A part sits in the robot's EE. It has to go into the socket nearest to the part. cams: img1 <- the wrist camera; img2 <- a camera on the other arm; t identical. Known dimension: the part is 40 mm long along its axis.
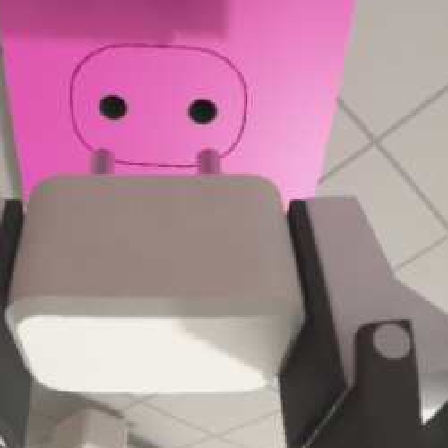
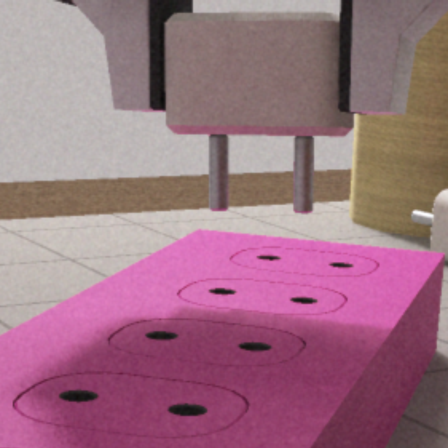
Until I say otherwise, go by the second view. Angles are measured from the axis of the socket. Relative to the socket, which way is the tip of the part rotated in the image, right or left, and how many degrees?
Right, 2 degrees
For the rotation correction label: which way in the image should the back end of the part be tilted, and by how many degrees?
Right, 2°
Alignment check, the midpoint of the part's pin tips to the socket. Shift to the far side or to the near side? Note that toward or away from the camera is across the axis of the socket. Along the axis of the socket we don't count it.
Far side
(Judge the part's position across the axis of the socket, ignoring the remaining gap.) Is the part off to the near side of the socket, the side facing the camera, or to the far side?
near
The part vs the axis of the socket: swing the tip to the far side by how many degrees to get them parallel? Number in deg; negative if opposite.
7
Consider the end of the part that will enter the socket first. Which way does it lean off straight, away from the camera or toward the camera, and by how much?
Toward the camera, 7°
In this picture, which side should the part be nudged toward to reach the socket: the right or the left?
It should be nudged toward the right.
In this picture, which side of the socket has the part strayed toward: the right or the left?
It has strayed toward the left.
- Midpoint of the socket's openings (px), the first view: (157, 109)
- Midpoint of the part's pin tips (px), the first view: (155, 155)
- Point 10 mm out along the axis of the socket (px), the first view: (154, 136)
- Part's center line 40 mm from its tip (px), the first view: (155, 357)
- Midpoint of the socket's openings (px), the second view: (262, 295)
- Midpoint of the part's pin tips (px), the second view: (260, 211)
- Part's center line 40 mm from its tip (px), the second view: (261, 19)
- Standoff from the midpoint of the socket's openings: 19.2 mm
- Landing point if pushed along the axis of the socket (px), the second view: (257, 297)
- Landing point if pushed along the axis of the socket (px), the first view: (161, 101)
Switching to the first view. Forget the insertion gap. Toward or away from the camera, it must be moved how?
Away from the camera
